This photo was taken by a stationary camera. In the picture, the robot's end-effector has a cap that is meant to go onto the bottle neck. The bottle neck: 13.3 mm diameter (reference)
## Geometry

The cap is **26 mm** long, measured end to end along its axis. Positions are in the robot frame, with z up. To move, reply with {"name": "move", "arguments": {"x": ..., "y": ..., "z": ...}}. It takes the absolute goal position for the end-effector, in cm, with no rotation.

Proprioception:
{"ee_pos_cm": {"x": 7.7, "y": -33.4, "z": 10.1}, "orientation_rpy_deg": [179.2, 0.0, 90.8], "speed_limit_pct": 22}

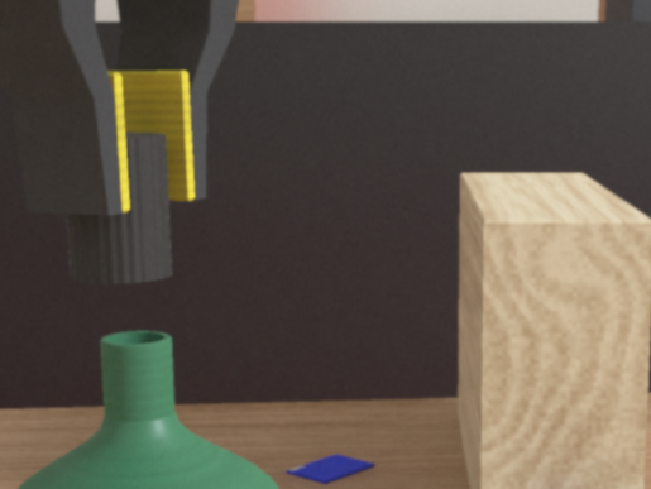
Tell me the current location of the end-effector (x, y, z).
{"x": 7.7, "y": -33.4, "z": 10.1}
